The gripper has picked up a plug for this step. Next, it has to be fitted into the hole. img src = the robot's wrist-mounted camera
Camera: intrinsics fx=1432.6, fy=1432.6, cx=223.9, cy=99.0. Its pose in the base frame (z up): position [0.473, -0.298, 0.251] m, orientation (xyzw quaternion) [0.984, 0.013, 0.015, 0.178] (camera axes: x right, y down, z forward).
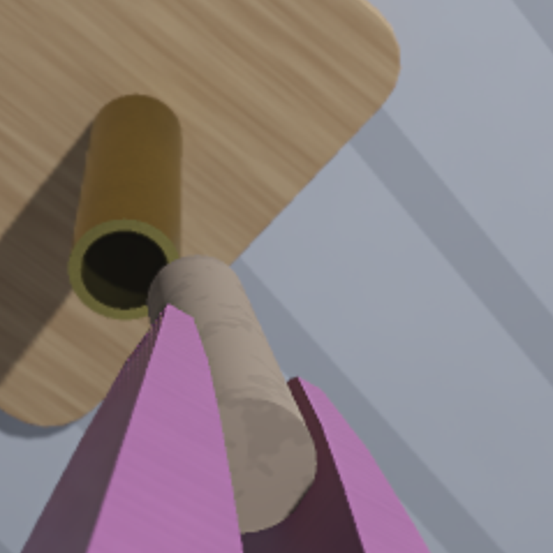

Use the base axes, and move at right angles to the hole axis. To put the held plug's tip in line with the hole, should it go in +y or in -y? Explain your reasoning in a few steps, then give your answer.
Move right ≈ -9.8 mm, along [1.00, -0.02, 0.00]
Move away from the camera ≈ 15.4 mm, along [-0.02, -1.00, 0.00]
y: -9.8 × -0.02 + 15.4 × -1.0 = -15.2 mm
Final answer: -y
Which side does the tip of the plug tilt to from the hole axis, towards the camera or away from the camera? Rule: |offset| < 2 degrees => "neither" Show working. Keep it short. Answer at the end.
Tip at (195,301)
30 mm back along its center line: (225,402)
If it were straight, that would be at (197,442)
The difference has a component of 38.2 px towards the camera
At about 8.36 px/mm, that's 38.2 / 8.36 = 4.6 mm
Its back end leans asin(4.6 / 30) = 9° that way, so its tip points away from the camera
Final answer: Away
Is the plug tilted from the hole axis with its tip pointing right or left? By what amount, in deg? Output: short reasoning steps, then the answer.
Tip at (195,301)
30 mm back along its center line: (225,402)
If it were straight, that would be at (197,442)
The difference has a component of 25.9 px right
At about 9.72 px/mm, that's 25.9 / 9.72 = 2.7 mm
Its back end leans asin(2.7 / 30) = 5° that way, so its tip points left
Final answer: Left, 5 degrees
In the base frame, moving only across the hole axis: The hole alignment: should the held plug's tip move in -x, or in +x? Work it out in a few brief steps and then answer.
Move right ≈ -9.8 mm, along [1.00, -0.02, 0.00]
Move away from the camera ≈ 15.4 mm, along [-0.02, -1.00, 0.00]
x: -9.8 × 1.0 + 15.4 × -0.02 = -10.1 mm
Final answer: -x
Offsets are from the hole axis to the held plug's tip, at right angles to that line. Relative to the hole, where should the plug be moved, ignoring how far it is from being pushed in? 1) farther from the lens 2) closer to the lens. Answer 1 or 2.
1
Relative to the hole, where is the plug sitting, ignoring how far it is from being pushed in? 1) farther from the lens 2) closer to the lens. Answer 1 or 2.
2
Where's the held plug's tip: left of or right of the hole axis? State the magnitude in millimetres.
Right, 9.8 mm
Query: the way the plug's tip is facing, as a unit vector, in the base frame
[-0.09, -0.15, -0.98]
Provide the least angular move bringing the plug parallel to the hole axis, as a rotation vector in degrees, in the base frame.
[9, -5, 0]
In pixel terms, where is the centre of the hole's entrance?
(124,270)
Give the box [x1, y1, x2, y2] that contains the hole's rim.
[80, 230, 169, 309]
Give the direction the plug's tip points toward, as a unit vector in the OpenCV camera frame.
[-0.12, -0.21, 0.97]
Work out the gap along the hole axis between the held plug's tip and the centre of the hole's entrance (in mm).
37.3 mm
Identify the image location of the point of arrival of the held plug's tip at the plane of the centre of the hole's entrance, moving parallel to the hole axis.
(194,179)
